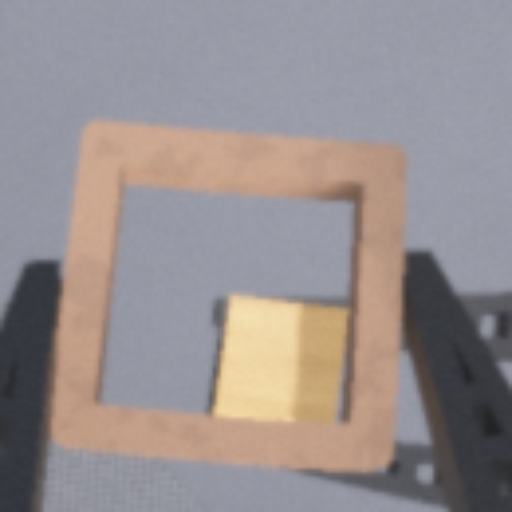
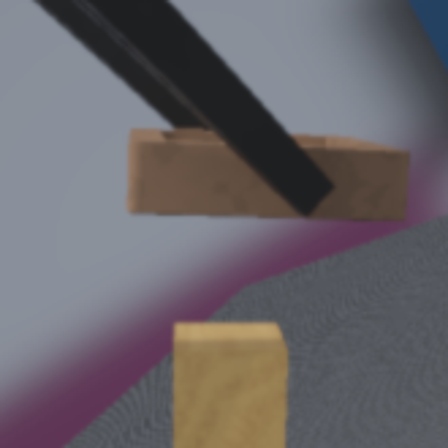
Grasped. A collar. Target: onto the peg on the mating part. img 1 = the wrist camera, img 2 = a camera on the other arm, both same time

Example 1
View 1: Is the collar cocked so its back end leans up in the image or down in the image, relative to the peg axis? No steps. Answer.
up

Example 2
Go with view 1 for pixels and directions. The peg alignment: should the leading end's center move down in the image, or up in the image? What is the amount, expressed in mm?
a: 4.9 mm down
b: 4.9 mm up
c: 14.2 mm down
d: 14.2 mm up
a

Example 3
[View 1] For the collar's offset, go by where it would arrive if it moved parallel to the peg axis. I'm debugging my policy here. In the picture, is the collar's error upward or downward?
Upward

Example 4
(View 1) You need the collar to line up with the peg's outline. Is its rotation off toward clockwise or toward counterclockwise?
It's off toward counterclockwise.

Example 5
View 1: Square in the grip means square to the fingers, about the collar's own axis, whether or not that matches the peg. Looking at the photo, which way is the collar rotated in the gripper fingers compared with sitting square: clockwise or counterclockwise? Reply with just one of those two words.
clockwise
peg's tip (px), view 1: (282, 360)
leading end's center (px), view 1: (230, 306)
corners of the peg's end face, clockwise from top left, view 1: (231, 295), (348, 309), (334, 424), (214, 410)
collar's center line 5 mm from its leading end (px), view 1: (231, 299)
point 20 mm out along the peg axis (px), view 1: (291, 345)
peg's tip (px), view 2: (228, 336)
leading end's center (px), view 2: (252, 200)
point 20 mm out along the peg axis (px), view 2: (229, 195)
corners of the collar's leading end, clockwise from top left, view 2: (129, 183), (344, 190), (409, 222), (126, 214)
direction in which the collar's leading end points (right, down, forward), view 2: [-0.03, 0.98, 0.17]
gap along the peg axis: 18.6 mm
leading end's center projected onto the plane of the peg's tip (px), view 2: (251, 323)
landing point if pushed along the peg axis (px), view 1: (228, 324)

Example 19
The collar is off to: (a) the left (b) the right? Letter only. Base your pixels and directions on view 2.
b

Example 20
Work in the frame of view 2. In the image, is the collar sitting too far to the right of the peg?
Yes

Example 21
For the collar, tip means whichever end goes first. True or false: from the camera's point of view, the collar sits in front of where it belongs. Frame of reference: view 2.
False

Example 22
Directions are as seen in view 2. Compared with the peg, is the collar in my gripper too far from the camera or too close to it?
It's too far from the camera.
